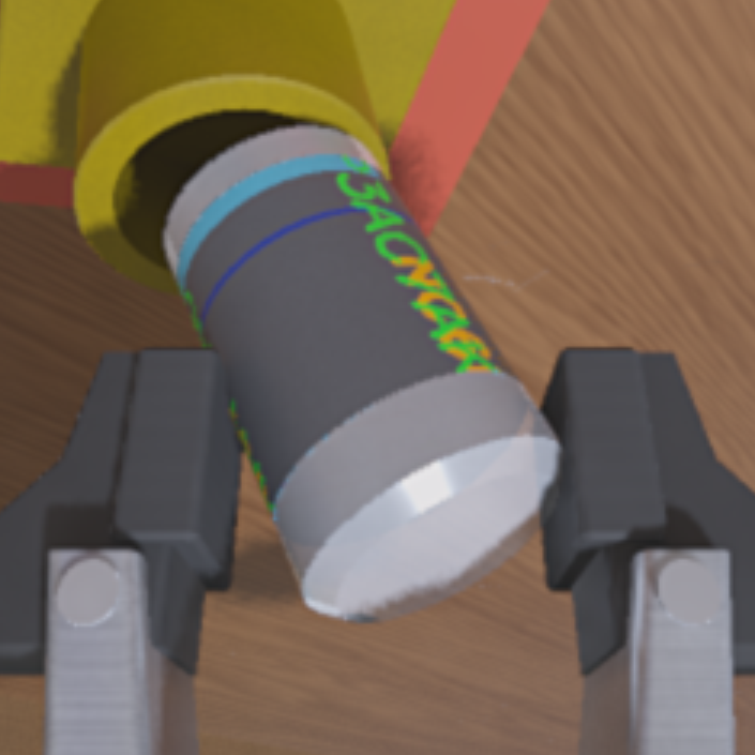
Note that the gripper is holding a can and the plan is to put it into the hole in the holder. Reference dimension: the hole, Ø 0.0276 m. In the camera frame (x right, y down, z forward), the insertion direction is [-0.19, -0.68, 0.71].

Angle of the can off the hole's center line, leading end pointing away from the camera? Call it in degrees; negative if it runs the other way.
-1
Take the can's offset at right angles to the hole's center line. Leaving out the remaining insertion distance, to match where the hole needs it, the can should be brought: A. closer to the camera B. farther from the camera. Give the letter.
B
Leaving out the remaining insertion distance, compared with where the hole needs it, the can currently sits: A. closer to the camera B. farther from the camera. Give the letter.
A
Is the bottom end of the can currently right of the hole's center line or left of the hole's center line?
right
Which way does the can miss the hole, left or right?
right
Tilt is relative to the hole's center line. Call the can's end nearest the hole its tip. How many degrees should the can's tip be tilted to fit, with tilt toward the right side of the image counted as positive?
14°
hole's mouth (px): (237, 201)
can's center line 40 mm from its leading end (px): (433, 515)
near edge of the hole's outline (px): (223, 109)
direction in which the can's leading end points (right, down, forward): [-0.43, -0.64, 0.63]
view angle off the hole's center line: 45°
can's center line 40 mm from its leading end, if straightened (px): (320, 545)
